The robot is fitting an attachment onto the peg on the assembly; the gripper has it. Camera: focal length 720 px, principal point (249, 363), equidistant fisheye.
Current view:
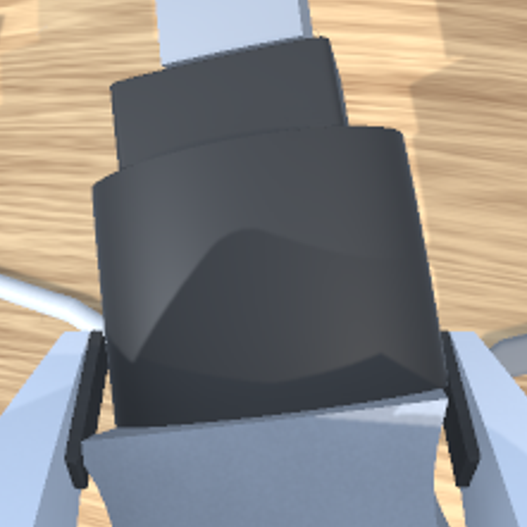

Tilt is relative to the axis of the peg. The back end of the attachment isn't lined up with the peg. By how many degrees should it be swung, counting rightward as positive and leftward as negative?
-2°
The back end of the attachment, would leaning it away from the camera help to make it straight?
Yes
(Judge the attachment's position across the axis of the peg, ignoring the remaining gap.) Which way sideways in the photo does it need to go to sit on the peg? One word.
right
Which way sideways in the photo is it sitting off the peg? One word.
left
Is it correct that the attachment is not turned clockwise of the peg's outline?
No
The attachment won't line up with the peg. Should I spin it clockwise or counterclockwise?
Spin it 4° counterclockwise.
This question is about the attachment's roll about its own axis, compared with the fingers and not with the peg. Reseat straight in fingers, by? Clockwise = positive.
+12°
